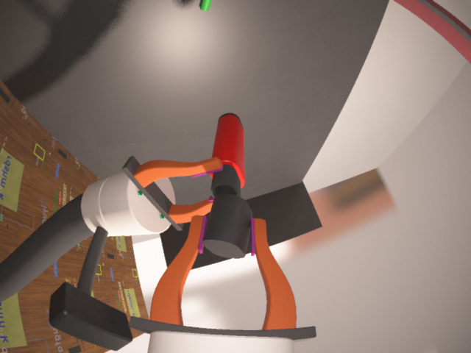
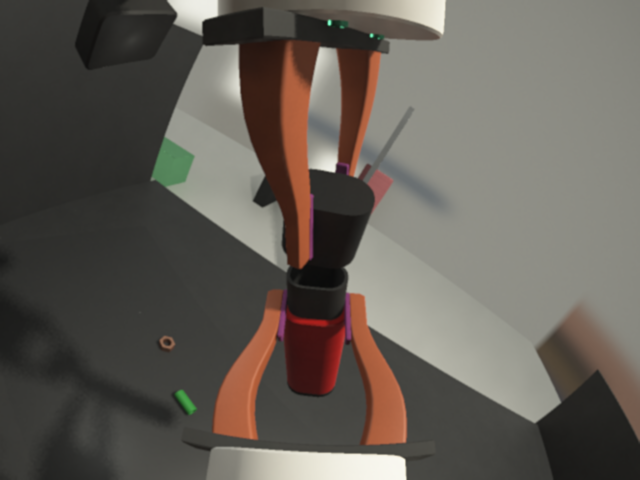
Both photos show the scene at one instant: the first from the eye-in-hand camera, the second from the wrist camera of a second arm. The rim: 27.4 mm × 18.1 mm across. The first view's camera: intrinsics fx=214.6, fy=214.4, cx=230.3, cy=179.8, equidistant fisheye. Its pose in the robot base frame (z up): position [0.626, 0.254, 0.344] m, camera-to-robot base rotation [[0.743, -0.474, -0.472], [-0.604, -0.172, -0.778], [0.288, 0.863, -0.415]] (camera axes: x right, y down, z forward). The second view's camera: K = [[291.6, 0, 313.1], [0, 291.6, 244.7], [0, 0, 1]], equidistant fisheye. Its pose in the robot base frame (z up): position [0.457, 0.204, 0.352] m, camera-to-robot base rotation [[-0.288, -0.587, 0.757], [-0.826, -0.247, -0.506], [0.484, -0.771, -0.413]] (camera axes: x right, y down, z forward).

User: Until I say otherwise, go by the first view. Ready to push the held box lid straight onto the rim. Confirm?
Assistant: Not yet. Tilt the held box lid's rear end 9° right and 11° toward the camera, pivoting on its leading end. Shift the held box lid 0.56 cm left and 0.27 cm away from the camera. Then guide it straight on.

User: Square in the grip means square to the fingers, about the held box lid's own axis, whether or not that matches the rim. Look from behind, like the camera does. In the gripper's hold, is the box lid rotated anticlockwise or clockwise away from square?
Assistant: It's rotated anticlockwise by 22 degrees.
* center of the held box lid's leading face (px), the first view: x=233, y=207
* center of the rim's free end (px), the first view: x=225, y=197
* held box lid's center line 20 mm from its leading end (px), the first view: x=227, y=234
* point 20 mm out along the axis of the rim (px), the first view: x=224, y=219
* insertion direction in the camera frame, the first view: [0.03, -0.68, 0.73]
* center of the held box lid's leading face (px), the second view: x=318, y=245
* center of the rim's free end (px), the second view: x=317, y=274
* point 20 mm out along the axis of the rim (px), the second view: x=319, y=237
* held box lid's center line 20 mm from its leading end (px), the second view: x=326, y=211
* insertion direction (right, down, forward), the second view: [-0.03, 0.80, 0.60]
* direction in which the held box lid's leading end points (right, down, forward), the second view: [-0.13, 0.64, 0.76]
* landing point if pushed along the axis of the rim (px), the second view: x=317, y=265
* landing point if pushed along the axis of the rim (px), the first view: x=233, y=194

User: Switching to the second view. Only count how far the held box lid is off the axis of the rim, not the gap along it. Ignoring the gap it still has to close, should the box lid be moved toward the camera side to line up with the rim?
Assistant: Yes

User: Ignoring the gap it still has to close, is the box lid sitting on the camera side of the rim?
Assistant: No
